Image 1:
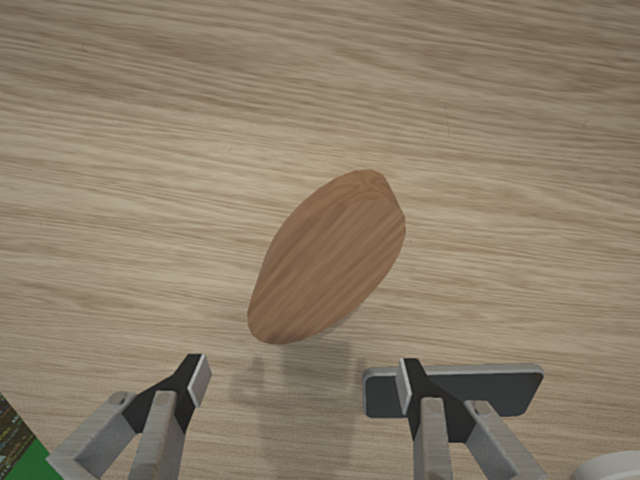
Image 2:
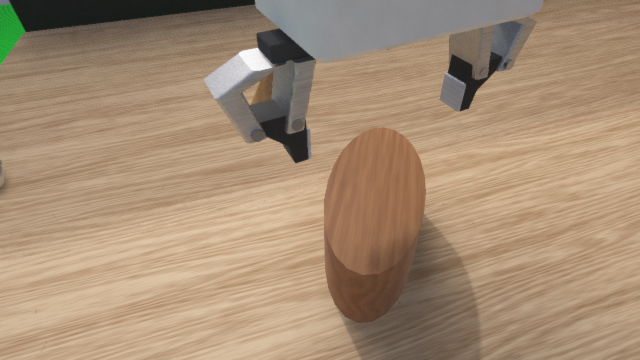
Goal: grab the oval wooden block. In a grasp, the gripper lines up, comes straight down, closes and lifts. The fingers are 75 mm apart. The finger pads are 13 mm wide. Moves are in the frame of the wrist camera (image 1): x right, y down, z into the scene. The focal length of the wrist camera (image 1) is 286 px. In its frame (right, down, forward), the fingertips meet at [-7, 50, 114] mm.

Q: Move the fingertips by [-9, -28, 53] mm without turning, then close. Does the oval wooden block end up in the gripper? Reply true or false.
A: false
